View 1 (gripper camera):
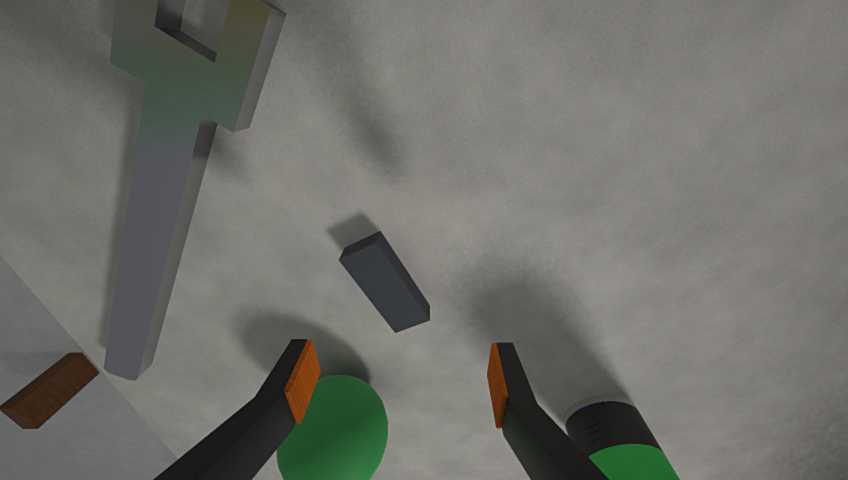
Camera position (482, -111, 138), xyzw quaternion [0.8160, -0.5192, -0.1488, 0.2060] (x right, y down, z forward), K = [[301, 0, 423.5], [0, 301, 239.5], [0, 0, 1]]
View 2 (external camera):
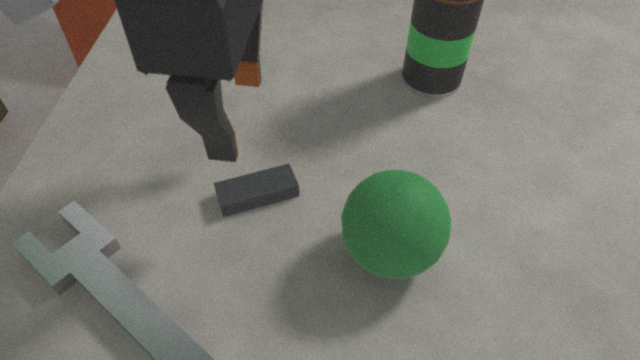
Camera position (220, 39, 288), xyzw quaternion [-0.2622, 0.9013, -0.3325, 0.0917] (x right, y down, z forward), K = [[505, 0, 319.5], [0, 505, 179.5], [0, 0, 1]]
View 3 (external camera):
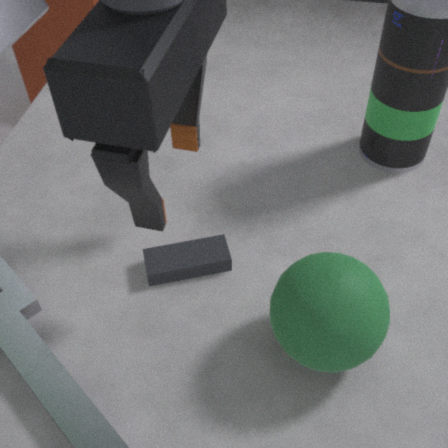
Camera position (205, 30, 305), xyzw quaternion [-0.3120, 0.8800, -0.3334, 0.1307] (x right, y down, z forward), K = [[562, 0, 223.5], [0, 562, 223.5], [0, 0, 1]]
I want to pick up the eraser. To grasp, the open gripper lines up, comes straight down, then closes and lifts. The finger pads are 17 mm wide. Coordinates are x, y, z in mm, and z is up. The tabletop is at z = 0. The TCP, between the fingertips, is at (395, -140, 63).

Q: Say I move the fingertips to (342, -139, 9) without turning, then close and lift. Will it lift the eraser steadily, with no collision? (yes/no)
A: no

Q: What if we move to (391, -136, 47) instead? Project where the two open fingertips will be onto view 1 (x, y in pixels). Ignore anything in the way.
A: (319, 325) and (470, 328)

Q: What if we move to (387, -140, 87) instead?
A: (283, 436) and (487, 441)

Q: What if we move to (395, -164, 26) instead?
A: (391, 308) and (520, 310)

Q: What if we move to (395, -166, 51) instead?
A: (387, 350) and (539, 353)

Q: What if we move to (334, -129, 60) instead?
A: (262, 422) and (397, 426)

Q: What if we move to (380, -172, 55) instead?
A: (387, 383) and (533, 386)
